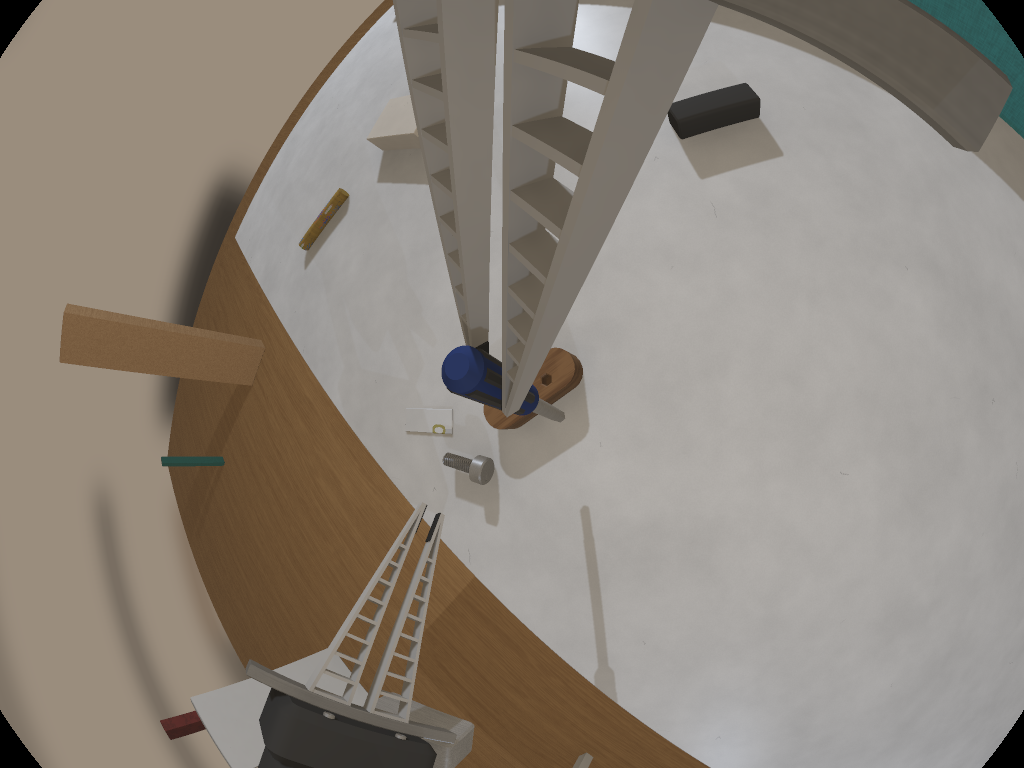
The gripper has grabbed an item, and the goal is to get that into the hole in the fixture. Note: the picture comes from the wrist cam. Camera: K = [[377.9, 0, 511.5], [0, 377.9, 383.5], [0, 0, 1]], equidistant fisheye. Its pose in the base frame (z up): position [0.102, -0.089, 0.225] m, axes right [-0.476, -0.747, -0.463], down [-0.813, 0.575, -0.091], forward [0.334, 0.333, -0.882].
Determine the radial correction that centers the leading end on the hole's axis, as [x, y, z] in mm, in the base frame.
[25.8, -0.9, 0.0]

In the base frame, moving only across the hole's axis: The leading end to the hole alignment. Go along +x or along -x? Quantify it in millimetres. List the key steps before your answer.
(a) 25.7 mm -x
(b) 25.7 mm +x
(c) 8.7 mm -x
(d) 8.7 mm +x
Move toward the bottom of the picture ≈ -19.5 mm, along [-0.73, 0.68, 0.00]
Move to the far side ≈ 16.9 mm, along [0.68, 0.73, 0.00]
x: -19.5 × -0.73 + 16.9 × 0.68 = 25.7 mm
Final answer: b

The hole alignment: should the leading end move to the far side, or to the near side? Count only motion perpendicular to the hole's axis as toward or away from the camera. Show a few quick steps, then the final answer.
Leading end at (559, 416), hole at (546, 379)
Gap along the axis ≈ 12.4 mm
Pushed straight in, it lands at (567, 416)
Its miss has a component of 26.6 px to the near side
Scale that way ≈ 1.58 px/mm
Offset = 26.6 / 1.58 = 16.8 mm
Final answer: Far side

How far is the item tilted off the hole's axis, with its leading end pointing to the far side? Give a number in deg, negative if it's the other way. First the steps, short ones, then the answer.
Leading end at (559, 416)
50 mm back along its center line: (531, 402)
If it were straight, that would be at (519, 415)
The difference has a component of 9.1 px to the near side
At about 2.11 px/mm, that's 9.1 / 2.11 = 4.3 mm
Its back end leans asin(4.3 / 50) = 5° that way, so its leading end points to the far side
Final answer: 5

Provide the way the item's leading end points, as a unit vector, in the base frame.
[-0.03, 0.15, -0.99]
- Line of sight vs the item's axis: 16 degrees
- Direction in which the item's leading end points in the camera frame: [0.36, 0.20, 0.91]
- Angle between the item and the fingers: 28 degrees
